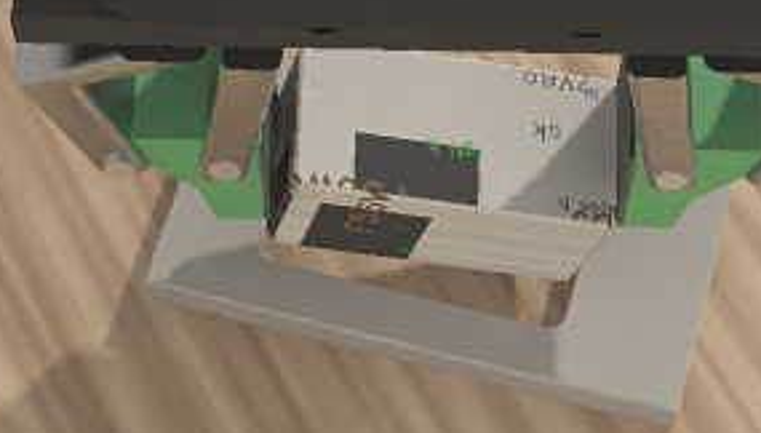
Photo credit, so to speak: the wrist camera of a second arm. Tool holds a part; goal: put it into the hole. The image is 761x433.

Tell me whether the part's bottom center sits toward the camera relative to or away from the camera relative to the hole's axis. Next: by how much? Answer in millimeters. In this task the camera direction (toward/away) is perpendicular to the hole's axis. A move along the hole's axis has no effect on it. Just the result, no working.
away, 2 mm
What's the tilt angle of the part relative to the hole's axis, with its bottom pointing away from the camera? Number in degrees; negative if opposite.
4
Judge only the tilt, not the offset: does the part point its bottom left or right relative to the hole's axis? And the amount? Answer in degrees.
left, 14°
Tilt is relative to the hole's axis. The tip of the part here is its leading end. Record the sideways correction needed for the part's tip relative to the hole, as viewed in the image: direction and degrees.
Right, 14°
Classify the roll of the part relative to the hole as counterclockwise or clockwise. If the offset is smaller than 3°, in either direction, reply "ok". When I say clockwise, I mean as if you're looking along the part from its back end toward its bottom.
counterclockwise
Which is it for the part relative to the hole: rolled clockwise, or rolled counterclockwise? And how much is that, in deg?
counterclockwise, 14°
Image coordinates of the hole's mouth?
[427, 224]
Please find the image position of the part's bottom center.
[424, 190]
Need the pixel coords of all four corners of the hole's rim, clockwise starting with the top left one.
[298, 122], [599, 193], [561, 331], [253, 256]
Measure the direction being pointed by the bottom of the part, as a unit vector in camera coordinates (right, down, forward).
[-0.22, 0.32, 0.92]
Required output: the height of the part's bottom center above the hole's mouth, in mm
8 mm
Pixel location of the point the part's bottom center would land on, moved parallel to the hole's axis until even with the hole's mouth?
[423, 216]
